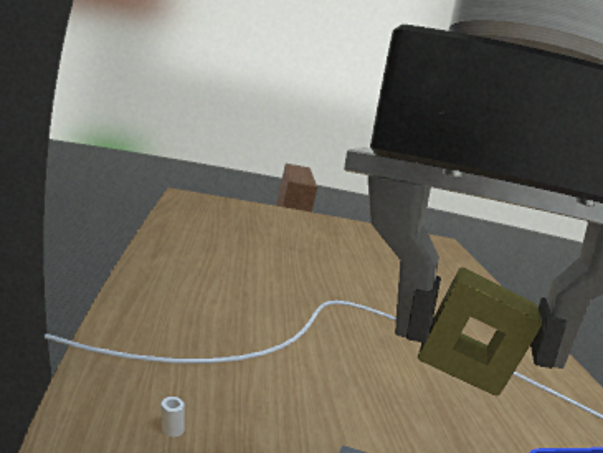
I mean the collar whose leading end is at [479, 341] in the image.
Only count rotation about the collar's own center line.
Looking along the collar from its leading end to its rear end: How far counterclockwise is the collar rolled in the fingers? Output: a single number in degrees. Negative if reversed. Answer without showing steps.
-15
